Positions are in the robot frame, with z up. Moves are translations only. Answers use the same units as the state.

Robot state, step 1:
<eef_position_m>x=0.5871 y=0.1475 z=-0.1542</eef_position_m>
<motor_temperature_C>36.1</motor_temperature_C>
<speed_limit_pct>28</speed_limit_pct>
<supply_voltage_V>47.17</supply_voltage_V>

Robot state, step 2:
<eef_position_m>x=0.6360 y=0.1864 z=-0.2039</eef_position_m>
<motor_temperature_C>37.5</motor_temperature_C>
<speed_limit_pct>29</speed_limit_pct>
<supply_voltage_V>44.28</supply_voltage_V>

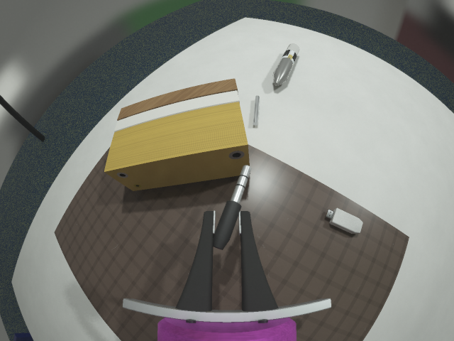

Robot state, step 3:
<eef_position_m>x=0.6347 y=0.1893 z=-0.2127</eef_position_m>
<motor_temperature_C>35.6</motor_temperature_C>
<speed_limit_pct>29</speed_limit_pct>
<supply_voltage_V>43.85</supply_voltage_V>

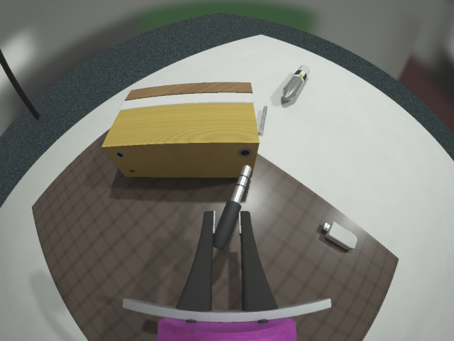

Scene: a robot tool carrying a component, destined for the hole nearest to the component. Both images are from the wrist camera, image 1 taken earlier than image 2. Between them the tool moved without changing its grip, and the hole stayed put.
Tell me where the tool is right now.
x=0.6347 y=0.1893 z=-0.2127
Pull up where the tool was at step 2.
x=0.6360 y=0.1864 z=-0.2039
